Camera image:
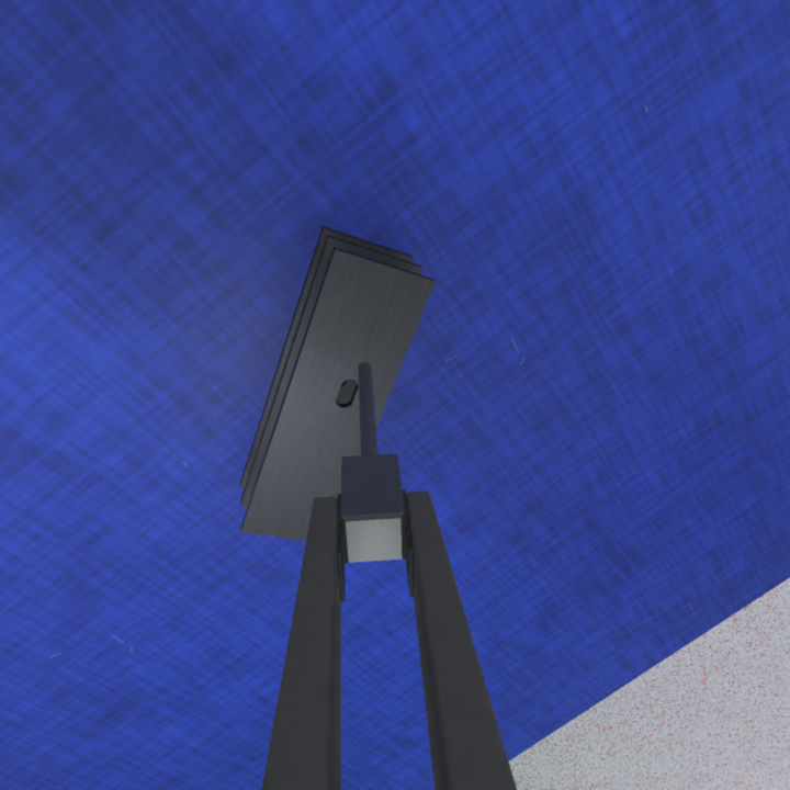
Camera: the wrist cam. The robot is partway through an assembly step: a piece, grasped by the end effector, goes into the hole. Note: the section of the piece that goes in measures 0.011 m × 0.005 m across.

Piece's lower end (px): [365, 375]
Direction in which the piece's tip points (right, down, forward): [-0.07, -0.50, 0.86]
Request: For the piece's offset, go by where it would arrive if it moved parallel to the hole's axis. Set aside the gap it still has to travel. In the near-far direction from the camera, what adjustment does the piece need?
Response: Move it farther from the camera.
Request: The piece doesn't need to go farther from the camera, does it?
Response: Yes, it does.
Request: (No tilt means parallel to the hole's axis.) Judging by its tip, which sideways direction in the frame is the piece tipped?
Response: Right
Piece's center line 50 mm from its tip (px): [369, 455]
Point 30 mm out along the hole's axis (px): [360, 432]
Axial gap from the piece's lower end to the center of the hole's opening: 16.8 mm
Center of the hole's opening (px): [347, 394]
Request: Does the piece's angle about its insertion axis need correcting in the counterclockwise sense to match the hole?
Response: No.
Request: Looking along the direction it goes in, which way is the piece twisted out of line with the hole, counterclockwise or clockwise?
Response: It's twisted 22.8° counterclockwise out of line.
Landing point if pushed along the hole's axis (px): [357, 356]
